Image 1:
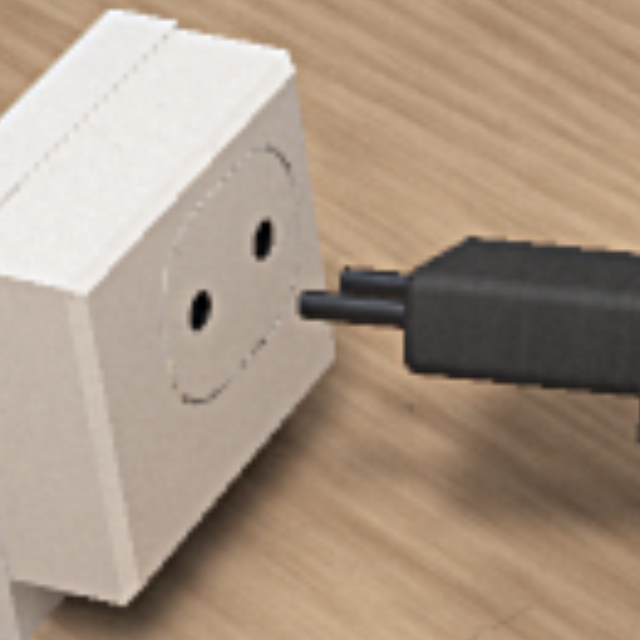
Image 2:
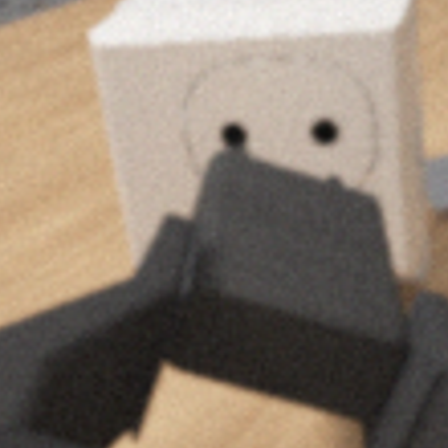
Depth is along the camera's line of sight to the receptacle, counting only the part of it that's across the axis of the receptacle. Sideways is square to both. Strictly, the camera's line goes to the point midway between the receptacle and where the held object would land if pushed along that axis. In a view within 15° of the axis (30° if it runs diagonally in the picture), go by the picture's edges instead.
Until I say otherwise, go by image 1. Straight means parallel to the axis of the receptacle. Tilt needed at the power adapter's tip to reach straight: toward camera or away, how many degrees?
Away, 9°
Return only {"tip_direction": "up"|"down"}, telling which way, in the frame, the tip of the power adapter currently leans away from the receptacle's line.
{"tip_direction": "down"}
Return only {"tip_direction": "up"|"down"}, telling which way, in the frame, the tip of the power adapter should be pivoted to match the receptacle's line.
{"tip_direction": "up"}
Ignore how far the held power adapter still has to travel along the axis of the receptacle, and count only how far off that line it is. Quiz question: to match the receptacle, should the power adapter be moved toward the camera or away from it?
Toward it
